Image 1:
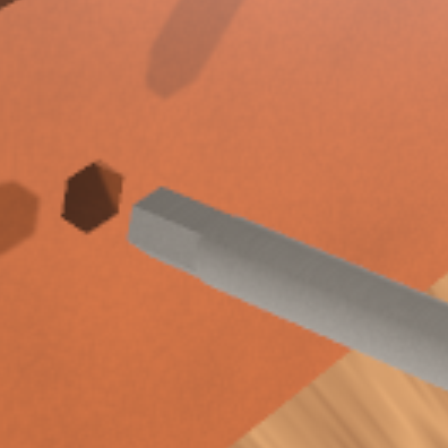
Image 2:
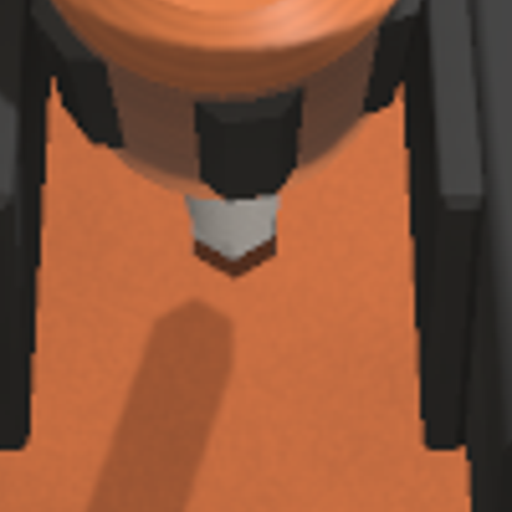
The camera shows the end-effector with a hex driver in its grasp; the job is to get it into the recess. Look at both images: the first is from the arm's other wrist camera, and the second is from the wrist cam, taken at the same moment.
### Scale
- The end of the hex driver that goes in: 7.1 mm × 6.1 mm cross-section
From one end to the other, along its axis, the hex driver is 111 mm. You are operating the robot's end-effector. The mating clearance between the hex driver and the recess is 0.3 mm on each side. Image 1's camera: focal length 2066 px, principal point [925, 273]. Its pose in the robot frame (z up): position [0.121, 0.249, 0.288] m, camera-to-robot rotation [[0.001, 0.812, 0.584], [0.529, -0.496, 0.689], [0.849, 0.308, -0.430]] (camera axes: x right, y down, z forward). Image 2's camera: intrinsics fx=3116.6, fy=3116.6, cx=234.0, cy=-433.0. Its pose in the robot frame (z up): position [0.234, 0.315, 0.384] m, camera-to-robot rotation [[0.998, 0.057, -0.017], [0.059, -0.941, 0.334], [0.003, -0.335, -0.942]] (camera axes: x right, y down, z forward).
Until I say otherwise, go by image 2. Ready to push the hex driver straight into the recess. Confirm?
Yes. It's lined up and straight, so push it straight in.
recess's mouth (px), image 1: [93, 196]
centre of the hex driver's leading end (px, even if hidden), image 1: [152, 219]
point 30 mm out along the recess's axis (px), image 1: [313, 291]
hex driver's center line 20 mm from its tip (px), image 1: [301, 283]
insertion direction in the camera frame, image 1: [-0.85, -0.31, 0.43]
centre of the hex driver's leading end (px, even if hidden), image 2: [233, 214]
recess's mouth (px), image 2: [234, 230]
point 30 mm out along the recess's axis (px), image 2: [236, 174]
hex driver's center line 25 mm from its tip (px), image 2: [231, 166]
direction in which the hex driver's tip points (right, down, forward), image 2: [0.00, 0.33, 0.94]
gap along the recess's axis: 8.4 mm
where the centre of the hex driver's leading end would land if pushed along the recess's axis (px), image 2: [232, 229]
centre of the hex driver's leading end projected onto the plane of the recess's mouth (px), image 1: [93, 194]
